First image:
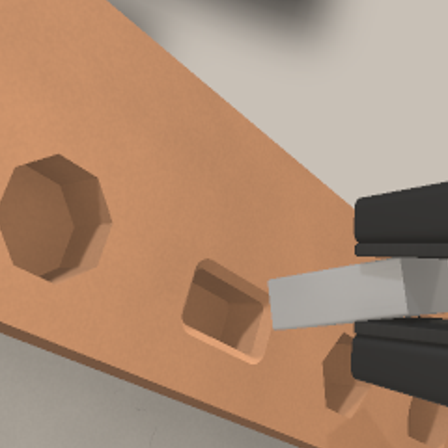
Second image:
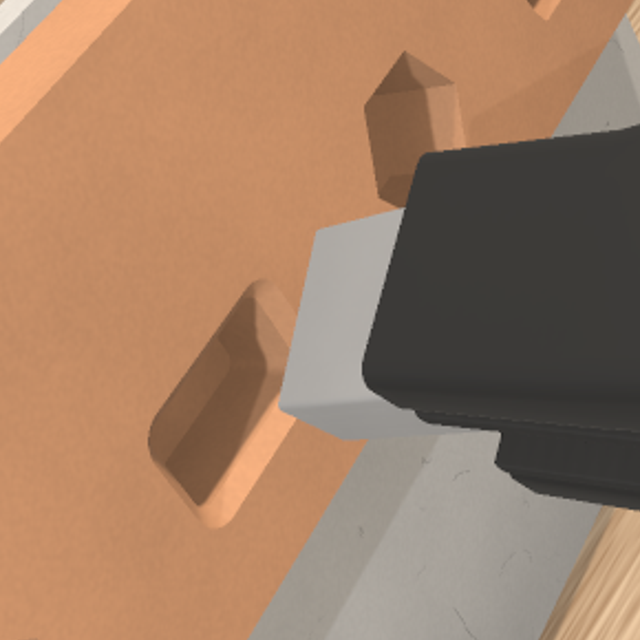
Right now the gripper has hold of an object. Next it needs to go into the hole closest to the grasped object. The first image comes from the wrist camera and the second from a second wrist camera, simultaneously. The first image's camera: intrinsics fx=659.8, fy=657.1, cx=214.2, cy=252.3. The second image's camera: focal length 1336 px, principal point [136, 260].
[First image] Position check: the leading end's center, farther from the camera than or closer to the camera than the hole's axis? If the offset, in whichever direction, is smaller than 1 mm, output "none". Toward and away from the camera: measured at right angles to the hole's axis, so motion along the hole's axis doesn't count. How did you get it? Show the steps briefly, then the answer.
The first image: leading end at [299, 303], hole at [231, 313]
The second image: leading end at [332, 333], hole at [240, 401]
Let g be the gap along the axis, d the offset away from the first image's camera, and s the offset downward in the first image
s ≈ -2.6 mm
In the first image it looks 13.9 mm out along the axis: 0.71 g + 0.7 d + 0.01 s = 13.9
In the second image it looks -7.6 mm across the axis (down is positive): -0.94 d + 0.35 s = -7.6
Solving: g = 12.6 mm, d = 7.1 mm
Final answer: farther
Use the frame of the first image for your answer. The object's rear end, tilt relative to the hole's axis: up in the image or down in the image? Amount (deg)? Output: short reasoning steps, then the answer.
Leading end at [299, 303]
20 mm back along its center line: [388, 291]
If it were straight, that would be at [385, 306]
The difference has a component of 15.9 px up in the image
At about 5.39 px/mm, that's 15.9 / 5.39 = 2.9 mm
Its rear end leans asin(2.9 / 20) = 8° that way, so its leading end points down in the image
Final answer: 8° up
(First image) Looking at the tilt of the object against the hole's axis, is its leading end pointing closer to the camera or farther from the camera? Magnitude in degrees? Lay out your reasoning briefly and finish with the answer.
If it were straight, the object would be seen about 51° from end-on
It's seen about 56° from end-on
Its rear end leans 56 - 51 = 5° farther from the camera, so its leading end points closer to the camera
Final answer: 5° closer
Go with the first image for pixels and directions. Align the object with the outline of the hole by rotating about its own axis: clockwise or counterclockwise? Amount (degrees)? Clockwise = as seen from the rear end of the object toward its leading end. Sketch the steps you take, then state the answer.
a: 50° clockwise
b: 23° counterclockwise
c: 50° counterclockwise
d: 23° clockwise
Across its leading end, its midline runs from [296, 279] to [302, 328]
Matched to the hole, that would run from [302, 281] to [297, 326]
So it's rolled about 23° counterclockwise
Final answer: d
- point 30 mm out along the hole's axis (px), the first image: [350, 319]
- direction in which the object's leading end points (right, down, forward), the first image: [-0.74, 0.17, 0.65]
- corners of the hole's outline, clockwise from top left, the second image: [263, 290], [314, 366], [216, 516], [157, 439]
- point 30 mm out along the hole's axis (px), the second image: [471, 418]
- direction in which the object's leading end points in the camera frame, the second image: [-0.57, 0.15, 0.80]
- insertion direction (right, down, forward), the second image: [-0.66, 0.02, 0.75]
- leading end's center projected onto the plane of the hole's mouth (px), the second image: [245, 331]
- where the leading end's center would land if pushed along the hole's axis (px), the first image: [255, 302]
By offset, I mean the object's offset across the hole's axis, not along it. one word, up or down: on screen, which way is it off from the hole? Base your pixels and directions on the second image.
up
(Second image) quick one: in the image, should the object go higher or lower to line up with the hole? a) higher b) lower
b
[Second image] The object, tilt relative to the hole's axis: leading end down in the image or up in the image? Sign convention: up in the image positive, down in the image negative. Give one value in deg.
-7
